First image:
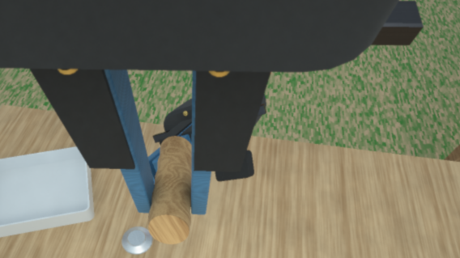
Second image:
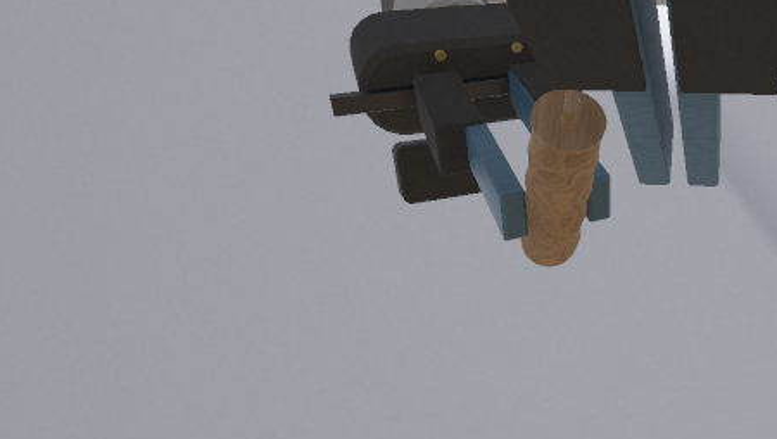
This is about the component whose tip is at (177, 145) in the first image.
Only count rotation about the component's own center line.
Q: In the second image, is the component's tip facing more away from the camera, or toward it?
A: toward
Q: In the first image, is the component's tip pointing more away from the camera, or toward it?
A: away
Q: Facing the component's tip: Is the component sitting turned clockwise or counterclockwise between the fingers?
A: clockwise
